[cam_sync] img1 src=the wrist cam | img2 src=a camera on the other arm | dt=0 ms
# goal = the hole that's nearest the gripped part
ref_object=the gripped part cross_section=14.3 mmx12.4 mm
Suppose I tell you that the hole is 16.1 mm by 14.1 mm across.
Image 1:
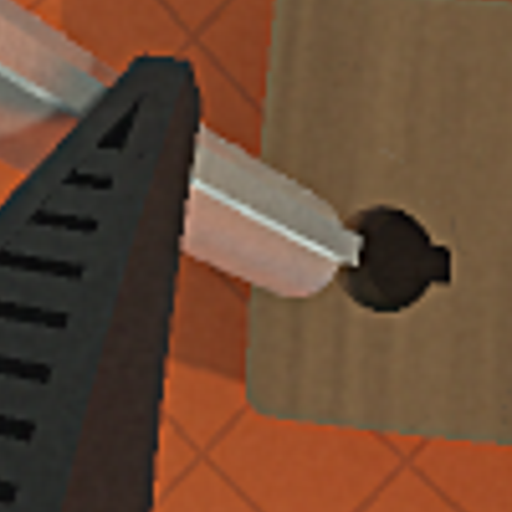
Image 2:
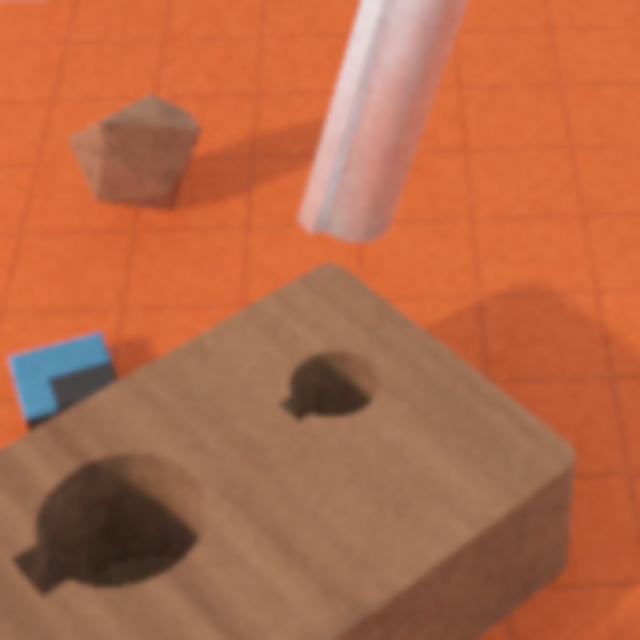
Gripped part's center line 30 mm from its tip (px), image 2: (402, 45)
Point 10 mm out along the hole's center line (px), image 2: (331, 336)
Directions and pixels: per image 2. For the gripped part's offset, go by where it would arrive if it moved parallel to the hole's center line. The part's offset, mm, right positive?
4 mm
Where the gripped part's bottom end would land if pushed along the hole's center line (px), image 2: (356, 373)
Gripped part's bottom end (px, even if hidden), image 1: (297, 245)
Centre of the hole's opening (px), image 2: (334, 383)
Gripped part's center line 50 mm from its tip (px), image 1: (62, 116)
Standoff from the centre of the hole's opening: 32 mm
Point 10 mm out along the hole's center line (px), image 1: (368, 258)
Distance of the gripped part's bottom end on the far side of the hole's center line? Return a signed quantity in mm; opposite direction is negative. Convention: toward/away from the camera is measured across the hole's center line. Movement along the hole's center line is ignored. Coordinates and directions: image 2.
2
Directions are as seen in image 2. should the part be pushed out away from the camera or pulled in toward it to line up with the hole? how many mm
pulled in toward the camera, 2 mm
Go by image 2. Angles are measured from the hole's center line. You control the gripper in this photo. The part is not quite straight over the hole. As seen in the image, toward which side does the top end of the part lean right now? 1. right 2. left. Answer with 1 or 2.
1
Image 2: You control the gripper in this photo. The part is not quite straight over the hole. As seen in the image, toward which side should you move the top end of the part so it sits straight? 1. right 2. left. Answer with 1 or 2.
2
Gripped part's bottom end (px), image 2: (348, 216)
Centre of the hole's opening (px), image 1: (383, 259)
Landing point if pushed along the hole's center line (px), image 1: (354, 251)
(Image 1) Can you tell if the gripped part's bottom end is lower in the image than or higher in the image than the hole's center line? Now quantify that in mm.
Higher, 1 mm
